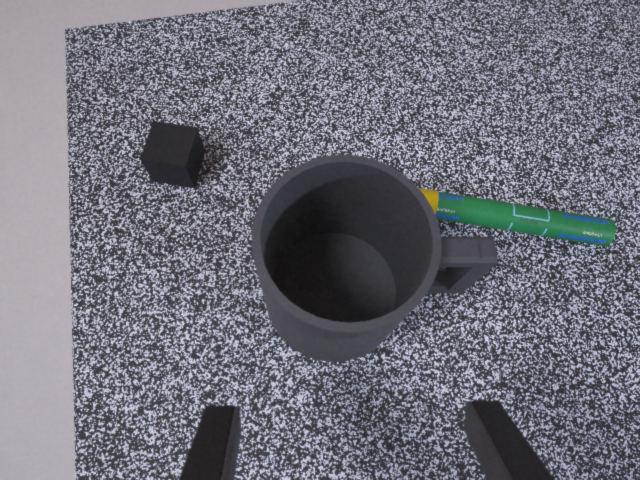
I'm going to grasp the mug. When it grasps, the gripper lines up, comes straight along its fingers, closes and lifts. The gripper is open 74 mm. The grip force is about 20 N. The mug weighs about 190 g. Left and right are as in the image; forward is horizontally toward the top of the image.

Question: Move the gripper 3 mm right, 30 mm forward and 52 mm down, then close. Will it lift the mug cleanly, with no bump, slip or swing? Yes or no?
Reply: No

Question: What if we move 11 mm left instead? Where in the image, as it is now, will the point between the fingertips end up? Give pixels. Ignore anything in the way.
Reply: (321, 416)

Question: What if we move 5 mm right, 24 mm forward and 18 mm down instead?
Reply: (361, 352)

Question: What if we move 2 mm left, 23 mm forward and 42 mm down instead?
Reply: (337, 361)

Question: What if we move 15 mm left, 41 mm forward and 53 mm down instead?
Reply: (306, 326)

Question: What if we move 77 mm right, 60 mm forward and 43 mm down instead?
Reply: (505, 283)

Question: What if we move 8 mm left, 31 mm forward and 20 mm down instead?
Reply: (326, 333)

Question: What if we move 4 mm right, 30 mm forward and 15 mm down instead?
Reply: (358, 334)
